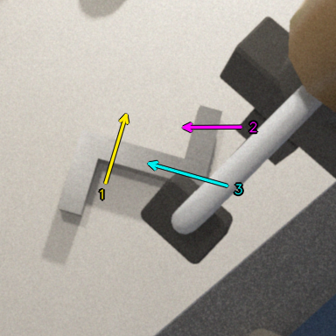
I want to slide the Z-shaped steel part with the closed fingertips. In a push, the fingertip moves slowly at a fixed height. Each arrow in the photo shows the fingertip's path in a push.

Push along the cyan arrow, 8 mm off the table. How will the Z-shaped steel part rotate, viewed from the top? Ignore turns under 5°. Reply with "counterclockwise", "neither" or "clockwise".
neither
